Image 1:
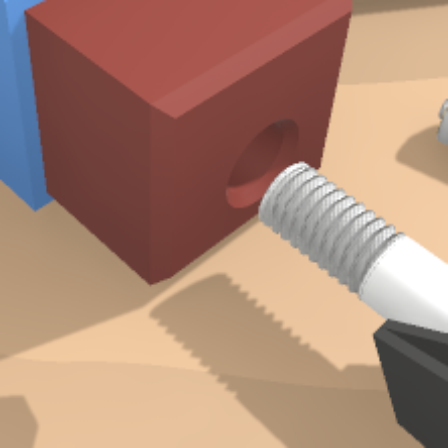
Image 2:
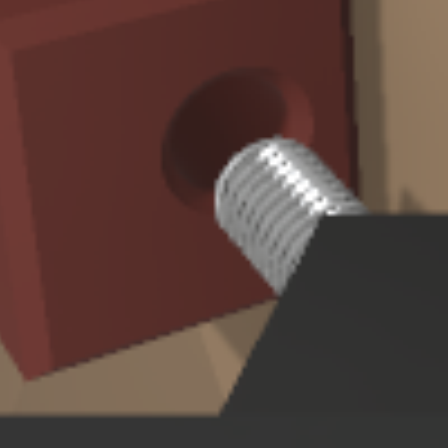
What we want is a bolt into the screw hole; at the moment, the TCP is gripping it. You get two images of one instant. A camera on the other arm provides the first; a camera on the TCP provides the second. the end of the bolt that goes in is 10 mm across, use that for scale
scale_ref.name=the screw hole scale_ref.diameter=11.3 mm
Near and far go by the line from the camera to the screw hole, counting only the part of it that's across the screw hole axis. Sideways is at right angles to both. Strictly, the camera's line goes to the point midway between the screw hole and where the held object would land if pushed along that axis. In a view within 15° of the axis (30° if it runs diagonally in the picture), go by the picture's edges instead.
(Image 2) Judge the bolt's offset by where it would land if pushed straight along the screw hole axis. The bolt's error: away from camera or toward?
Away from the camera.
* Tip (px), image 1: (282, 192)
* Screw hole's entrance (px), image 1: (263, 164)
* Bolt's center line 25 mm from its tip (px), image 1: (439, 309)
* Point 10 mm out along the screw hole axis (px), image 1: (319, 205)
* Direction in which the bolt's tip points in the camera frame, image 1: [-0.68, -0.54, 0.50]
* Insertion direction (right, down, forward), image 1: [-0.68, -0.53, 0.50]
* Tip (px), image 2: (265, 186)
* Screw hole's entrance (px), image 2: (238, 141)
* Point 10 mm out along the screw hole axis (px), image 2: (286, 194)
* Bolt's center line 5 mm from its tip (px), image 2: (290, 214)
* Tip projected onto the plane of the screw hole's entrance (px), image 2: (240, 159)
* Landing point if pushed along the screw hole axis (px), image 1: (254, 170)

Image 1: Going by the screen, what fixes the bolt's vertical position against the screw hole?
Bring it higher

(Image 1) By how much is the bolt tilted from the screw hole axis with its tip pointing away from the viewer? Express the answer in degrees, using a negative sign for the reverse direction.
0
